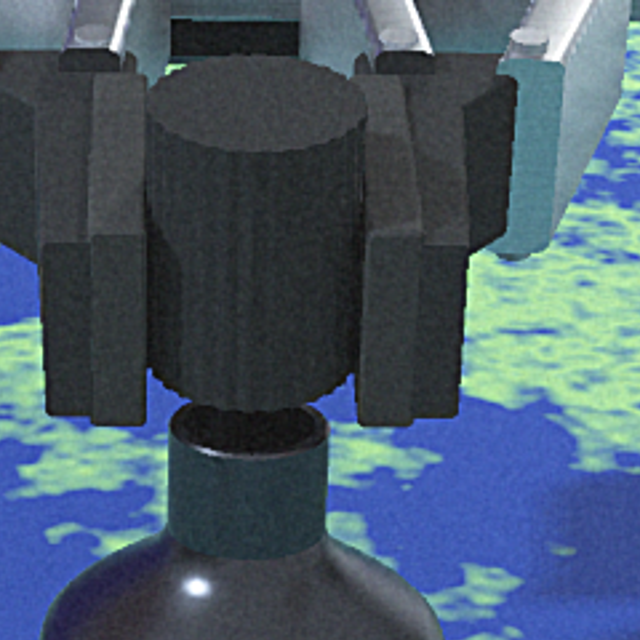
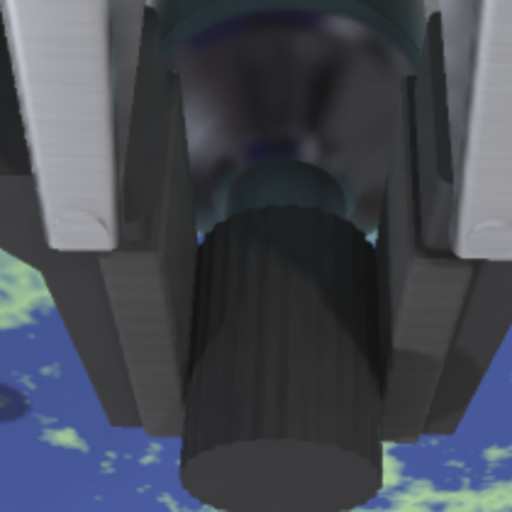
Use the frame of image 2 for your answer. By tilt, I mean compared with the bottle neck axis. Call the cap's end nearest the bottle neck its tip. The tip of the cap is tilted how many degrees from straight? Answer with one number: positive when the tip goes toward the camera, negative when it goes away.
+8°
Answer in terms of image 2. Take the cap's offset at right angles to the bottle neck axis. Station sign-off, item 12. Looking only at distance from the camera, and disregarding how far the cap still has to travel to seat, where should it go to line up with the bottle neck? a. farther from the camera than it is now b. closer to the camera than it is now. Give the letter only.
a
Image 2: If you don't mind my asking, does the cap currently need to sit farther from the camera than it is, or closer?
farther
